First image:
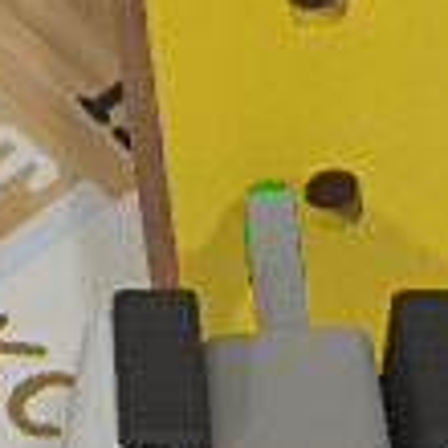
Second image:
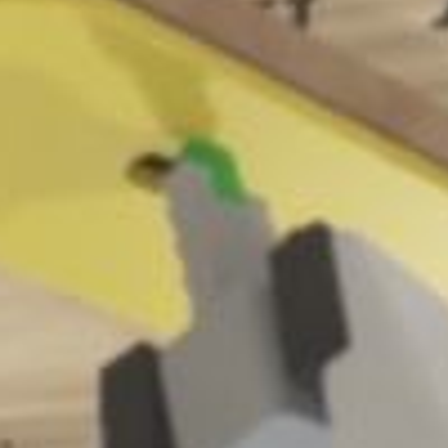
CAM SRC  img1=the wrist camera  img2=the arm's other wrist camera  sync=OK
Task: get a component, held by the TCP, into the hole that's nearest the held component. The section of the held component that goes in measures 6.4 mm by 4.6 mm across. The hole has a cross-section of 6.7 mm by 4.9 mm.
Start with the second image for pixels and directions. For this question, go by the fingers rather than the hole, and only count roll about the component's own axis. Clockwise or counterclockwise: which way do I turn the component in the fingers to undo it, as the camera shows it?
clockwise
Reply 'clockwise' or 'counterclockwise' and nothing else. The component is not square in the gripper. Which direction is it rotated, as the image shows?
counterclockwise
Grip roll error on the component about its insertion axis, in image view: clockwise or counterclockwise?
counterclockwise
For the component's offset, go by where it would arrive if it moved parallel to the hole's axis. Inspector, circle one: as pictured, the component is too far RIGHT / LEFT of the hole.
Right
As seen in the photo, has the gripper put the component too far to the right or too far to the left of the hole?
It has put it too far to the right.
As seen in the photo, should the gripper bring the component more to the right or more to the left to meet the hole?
It should bring it more to the left.
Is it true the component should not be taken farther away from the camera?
No
